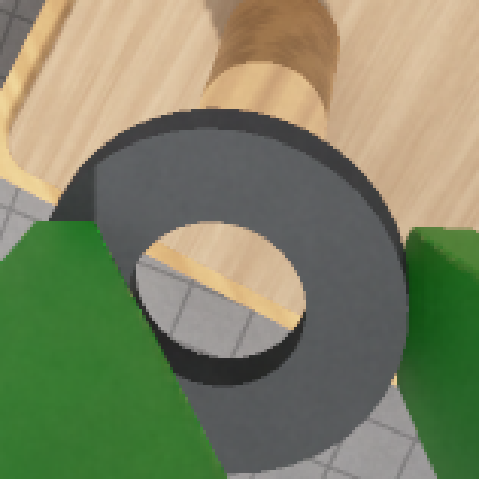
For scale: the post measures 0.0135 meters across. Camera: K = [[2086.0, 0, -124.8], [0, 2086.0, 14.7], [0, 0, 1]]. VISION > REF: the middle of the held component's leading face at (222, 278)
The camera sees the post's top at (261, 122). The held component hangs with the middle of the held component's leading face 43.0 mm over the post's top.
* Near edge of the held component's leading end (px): (263, 113)
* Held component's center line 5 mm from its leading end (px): (216, 302)
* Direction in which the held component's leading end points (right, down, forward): [0.25, -0.28, 0.93]
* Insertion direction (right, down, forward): [0.25, -0.28, 0.93]
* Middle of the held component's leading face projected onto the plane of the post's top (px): (262, 117)
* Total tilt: 0°
